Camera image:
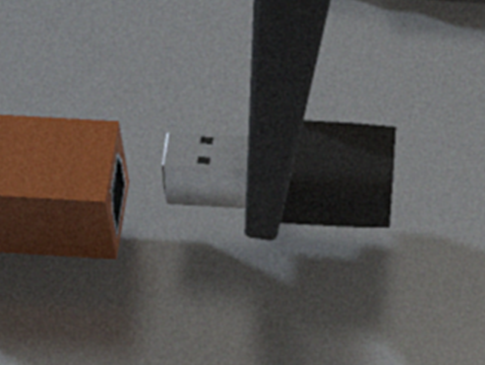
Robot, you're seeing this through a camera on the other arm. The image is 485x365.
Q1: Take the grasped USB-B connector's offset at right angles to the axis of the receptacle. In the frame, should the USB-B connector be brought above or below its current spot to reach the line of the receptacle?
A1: Below
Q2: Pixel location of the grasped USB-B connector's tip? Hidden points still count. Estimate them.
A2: (166, 165)
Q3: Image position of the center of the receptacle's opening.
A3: (117, 191)
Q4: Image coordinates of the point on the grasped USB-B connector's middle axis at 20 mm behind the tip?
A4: (308, 172)
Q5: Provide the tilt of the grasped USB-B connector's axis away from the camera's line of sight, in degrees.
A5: 81
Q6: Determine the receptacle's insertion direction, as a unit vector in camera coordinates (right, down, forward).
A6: [-1.00, -0.07, 0.04]
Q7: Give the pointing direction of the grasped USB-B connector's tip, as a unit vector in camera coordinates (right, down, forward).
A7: [-1.00, -0.06, 0.04]
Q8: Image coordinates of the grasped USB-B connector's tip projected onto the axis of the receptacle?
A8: (163, 193)
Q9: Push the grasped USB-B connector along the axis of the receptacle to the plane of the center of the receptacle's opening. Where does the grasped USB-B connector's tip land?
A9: (121, 162)
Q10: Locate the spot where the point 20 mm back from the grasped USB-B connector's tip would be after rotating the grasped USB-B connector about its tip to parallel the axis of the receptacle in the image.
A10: (308, 173)
